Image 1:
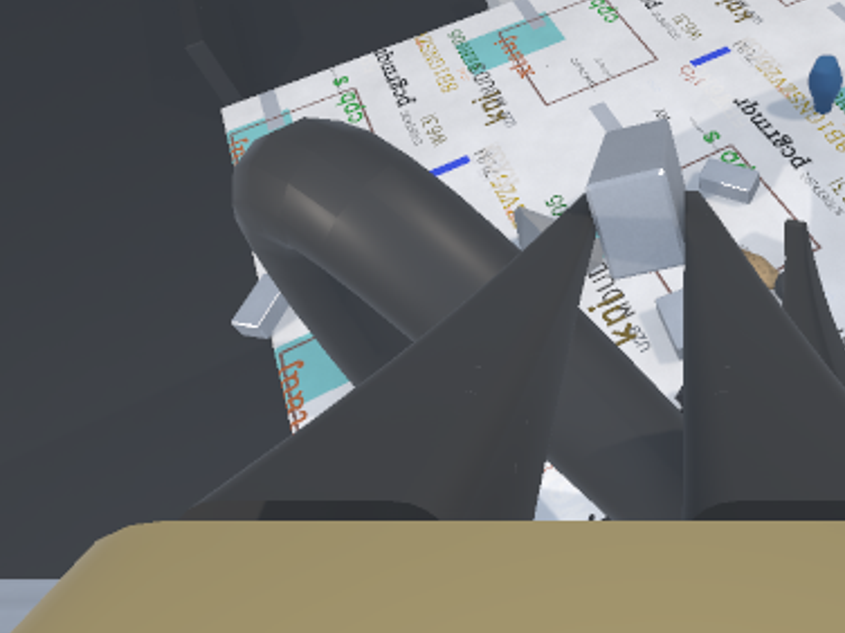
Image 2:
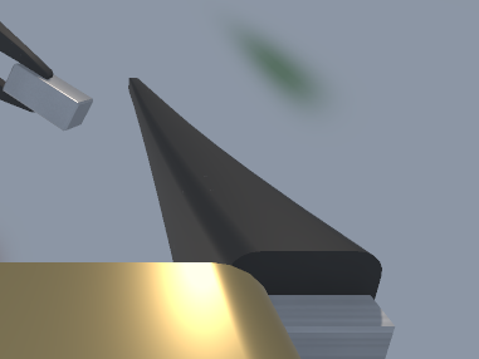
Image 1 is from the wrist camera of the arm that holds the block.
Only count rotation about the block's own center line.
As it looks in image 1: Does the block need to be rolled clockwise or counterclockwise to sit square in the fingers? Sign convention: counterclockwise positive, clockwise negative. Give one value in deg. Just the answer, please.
-13

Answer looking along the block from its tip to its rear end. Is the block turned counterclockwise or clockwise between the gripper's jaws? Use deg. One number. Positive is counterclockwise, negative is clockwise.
-13

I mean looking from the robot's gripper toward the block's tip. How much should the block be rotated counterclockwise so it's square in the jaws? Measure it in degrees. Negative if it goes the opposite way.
-13

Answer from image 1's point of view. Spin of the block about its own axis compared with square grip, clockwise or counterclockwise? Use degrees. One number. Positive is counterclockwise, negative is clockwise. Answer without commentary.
13
